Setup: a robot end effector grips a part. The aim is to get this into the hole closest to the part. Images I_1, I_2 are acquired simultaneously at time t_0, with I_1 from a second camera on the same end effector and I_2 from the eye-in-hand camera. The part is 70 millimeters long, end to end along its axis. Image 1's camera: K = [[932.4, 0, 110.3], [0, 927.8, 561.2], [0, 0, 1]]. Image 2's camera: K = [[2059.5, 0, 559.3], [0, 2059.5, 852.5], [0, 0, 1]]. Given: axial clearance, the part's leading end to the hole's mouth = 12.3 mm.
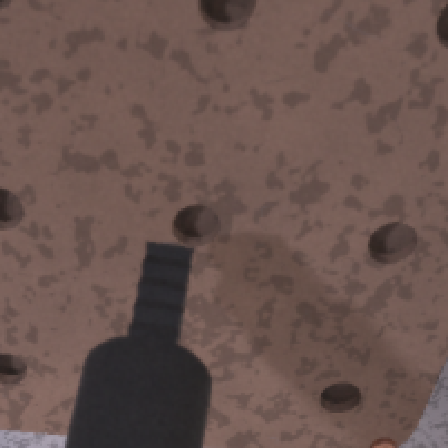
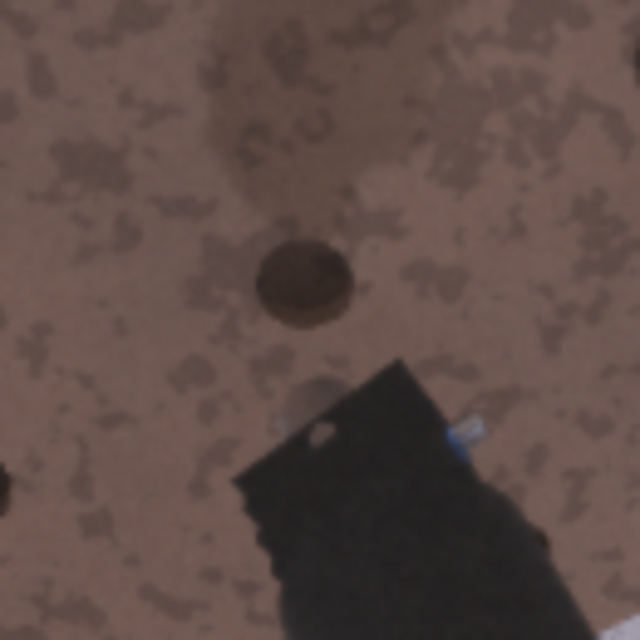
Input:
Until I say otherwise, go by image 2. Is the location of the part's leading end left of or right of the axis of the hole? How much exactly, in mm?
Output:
0.4 mm right
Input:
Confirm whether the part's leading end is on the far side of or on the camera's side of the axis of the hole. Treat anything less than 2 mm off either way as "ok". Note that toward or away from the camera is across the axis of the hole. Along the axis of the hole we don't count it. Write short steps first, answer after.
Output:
Image 2: tip at (320, 413), hole at (305, 284)
Image 1: tip at (170, 257), hole at (196, 226)
Let g be the gap along the axis, d the offset away from image 2's camera, and s the offset to the right in image 2
s ≈ 0.4 mm
In image 2 it looks 10.1 mm out along the axis: 0.5 g + 0.87 d = 10.1
In image 1 it looks 4.6 mm out along the axis: 0.54 g - 0.49 d + 0.68 s = 4.6
Solving: g = 12.2 mm, d = 4.6 mm
Answer: far side
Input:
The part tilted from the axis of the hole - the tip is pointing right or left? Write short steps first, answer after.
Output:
Tip at (320, 413)
20 mm back along its center line: (391, 551)
If it were straight, that would be at (333, 563)
The difference has a component of 58.9 px right
At about 13.46 px/mm, that's 58.9 / 13.46 = 4.4 mm
Its tail end leans asin(4.4 / 20) = 13° that way, so its tip points left
Answer: left
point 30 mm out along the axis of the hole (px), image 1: (193, 338)
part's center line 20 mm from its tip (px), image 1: (152, 353)
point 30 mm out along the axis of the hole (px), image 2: (322, 494)
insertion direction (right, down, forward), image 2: [-0.13, -0.71, 0.70]
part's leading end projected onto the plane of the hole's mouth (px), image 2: (314, 333)
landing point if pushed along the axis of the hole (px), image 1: (172, 214)
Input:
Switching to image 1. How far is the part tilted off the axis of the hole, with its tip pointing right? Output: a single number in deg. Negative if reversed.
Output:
6
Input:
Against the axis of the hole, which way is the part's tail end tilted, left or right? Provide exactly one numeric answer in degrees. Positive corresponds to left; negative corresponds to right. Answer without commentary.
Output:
6
